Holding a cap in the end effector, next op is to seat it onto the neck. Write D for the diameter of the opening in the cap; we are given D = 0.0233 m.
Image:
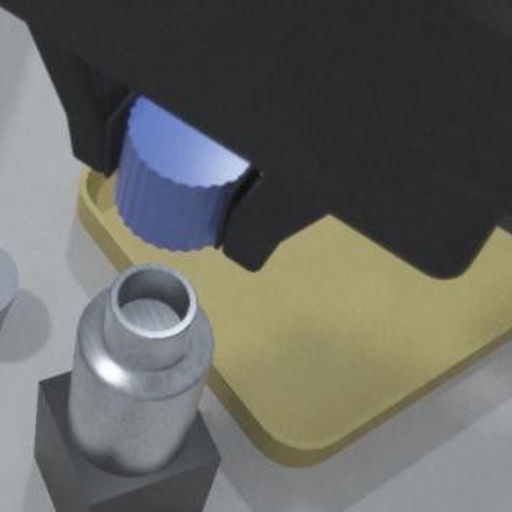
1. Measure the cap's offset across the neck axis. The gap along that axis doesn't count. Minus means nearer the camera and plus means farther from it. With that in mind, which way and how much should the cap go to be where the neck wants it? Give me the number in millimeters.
-1.0 mm
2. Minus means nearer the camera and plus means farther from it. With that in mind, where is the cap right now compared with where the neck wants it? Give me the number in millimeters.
+1.0 mm
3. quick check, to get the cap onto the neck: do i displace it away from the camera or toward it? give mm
toward the camera, 1.0 mm
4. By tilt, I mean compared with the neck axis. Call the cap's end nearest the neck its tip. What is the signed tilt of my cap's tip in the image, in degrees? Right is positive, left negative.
-2°
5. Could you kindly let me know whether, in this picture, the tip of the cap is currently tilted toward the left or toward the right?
The tip is tilted toward the left.
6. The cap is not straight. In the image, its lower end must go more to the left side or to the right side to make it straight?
right
